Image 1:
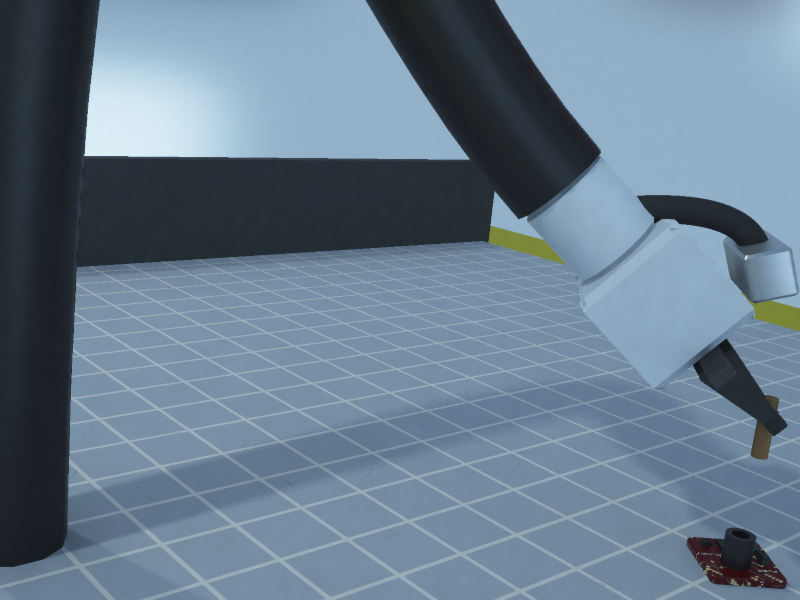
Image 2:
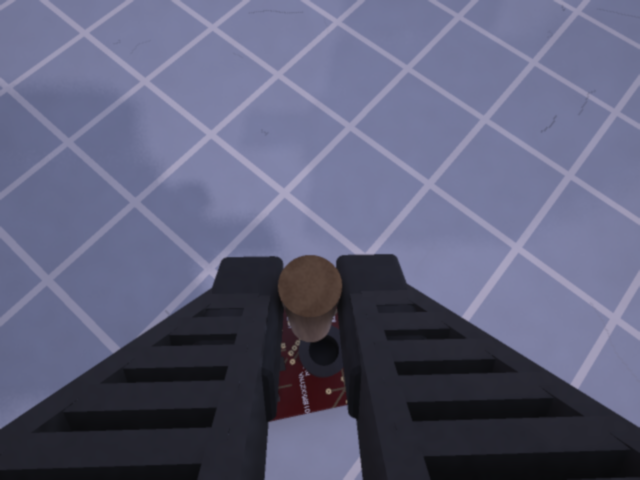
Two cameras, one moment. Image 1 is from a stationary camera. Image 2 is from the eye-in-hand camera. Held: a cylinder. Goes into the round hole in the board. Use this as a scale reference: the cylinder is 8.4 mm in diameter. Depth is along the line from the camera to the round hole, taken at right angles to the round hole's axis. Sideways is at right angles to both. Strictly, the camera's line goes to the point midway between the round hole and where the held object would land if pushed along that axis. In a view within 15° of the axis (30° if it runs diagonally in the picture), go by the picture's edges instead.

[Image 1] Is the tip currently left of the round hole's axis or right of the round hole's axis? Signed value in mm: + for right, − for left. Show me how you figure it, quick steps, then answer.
Tip at (759, 456), round hole at (740, 534)
Gap along the axis ≈ 42.3 mm
Pushed straight in, it lands at (744, 531)
Its miss has a component of 2.7 px right
Scale that way ≈ 2.07 px/mm
Offset = 2.7 / 2.07 = 1.3 mm
Answer: 1.3

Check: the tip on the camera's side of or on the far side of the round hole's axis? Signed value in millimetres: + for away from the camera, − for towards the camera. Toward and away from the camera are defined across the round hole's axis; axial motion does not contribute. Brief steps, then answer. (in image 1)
Tip at (759, 456), round hole at (740, 534)
Gap along the axis ≈ 42.3 mm
Pushed straight in, it lands at (744, 531)
Its miss has a component of 3.4 px away from the camera
Scale that way ≈ 0.78 px/mm
Offset = 3.4 / 0.78 = 4.4 mm
Answer: 4.4
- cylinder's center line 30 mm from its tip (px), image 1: (769, 401)
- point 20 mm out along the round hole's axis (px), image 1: (747, 499)
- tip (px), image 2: (310, 321)
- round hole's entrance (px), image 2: (323, 349)
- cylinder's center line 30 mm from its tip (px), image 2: (310, 288)
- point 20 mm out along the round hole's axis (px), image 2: (326, 343)
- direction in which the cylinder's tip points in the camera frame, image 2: [-0.02, 0.34, 0.94]
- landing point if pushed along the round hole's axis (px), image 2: (311, 342)
